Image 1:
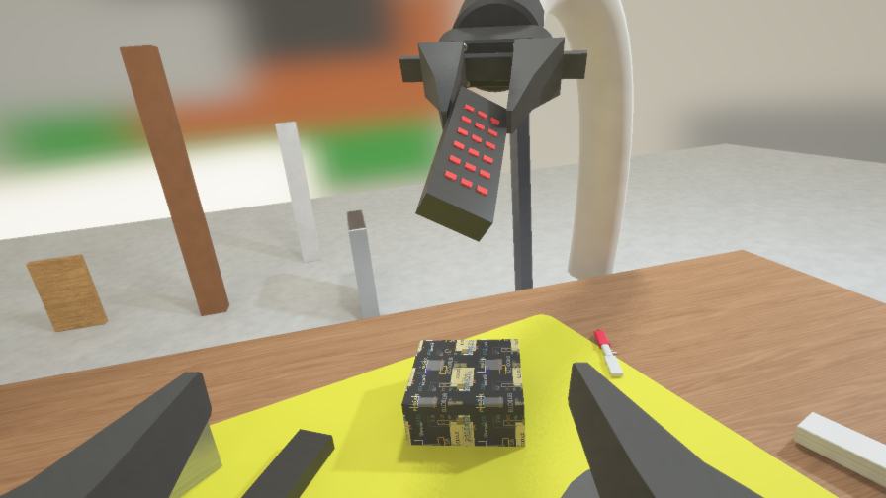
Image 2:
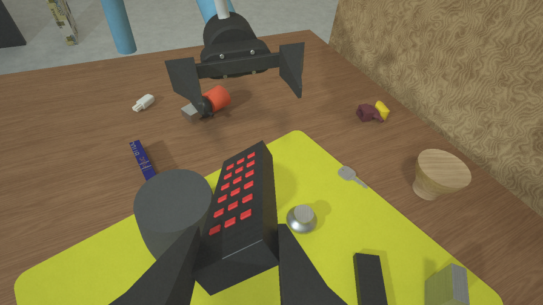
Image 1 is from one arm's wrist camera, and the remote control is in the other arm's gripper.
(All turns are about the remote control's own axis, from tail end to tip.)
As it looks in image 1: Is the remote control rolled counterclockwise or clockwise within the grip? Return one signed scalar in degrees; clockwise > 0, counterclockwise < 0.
+29
